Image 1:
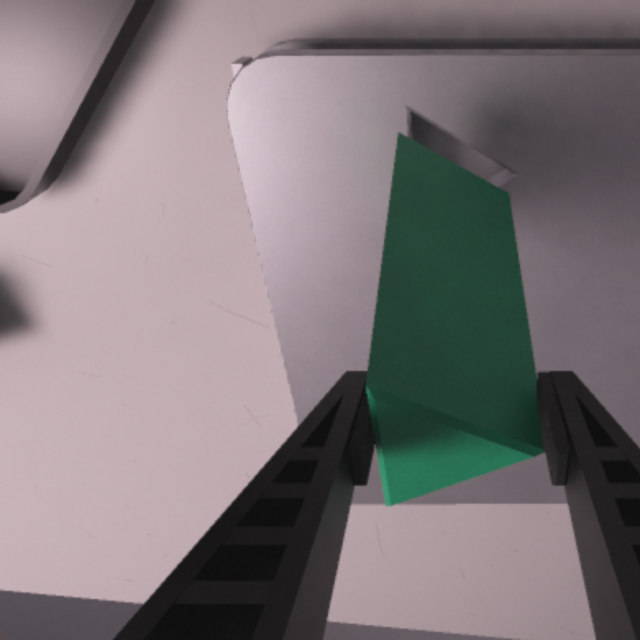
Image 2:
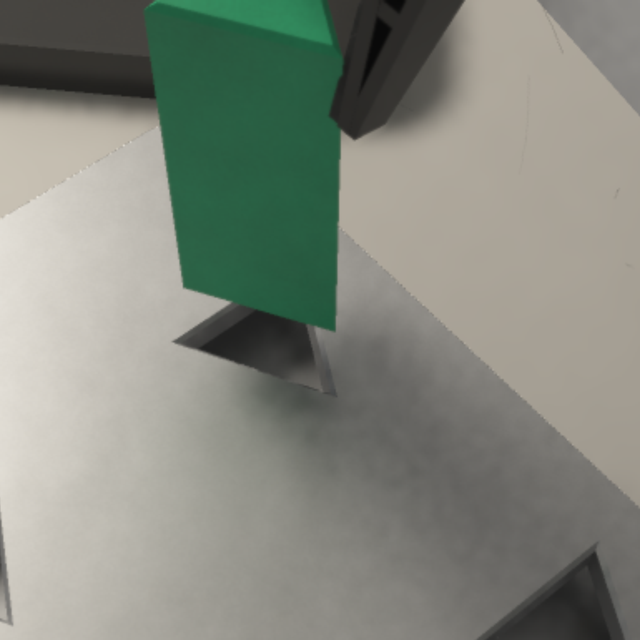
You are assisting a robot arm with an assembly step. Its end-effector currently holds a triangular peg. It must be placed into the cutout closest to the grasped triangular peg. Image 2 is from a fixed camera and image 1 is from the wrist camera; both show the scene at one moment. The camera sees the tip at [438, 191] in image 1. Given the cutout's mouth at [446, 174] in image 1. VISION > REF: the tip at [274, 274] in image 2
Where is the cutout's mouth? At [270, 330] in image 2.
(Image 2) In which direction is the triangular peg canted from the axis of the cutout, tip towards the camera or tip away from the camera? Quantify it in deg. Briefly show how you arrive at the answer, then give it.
If it were straight, the triangular peg would be seen about 37° from end-on
It's seen about 31° from end-on
Its rear end leans 37 - 31 = 6° towards the camera, so its tip points away from the camera
Answer: away, 6°

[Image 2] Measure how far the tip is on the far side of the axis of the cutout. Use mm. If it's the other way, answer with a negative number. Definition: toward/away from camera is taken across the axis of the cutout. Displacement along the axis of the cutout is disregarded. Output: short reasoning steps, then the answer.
Image 2: tip at [274, 274], cutout at [270, 330]
Image 1: tip at [438, 191], cutout at [446, 174]
Let g be the gap along the axis, d the offset away from image 2's camera, and s the offset to the right in image 2
s ≈ -0.8 mm
In image 2 it looks 11.8 mm out along the axis: 0.57 g + 0.82 d = 11.8
In image 1 it looks 4.5 mm out along the axis: 0.32 g - 0.67 d - 0.67 s = 4.5
Solving: g = 17.3 mm, d = 2.4 mm
Answer: 2.4

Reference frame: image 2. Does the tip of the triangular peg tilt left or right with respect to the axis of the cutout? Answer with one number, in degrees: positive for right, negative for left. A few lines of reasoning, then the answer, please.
Tip at [274, 274]
50 mm back along its center line: [268, 134]
If it were straight, that would be at [295, 113]
The difference has a component of 24.0 px left
At about 5.45 px/mm, that's 24.0 / 5.45 = 4.4 mm
Its rear end leans asin(4.4 / 50) = 5° that way, so its tip points right
Answer: 5

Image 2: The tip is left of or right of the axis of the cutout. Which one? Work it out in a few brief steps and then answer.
Tip at [274, 274], cutout at [270, 330]
Gap along the axis ≈ 17.3 mm
Pushed straight in, it lands at [268, 321]
Its miss has a component of 3.6 px left
Scale that way ≈ 4.56 px/mm
Offset = 3.6 / 4.56 = 0.8 mm
Answer: left
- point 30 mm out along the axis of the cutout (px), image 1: [445, 213]
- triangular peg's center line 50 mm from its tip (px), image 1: [436, 305]
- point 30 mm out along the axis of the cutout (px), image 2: [281, 247]
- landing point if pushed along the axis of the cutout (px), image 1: [439, 170]

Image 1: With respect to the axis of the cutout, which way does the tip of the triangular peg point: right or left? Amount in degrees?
left, 1°
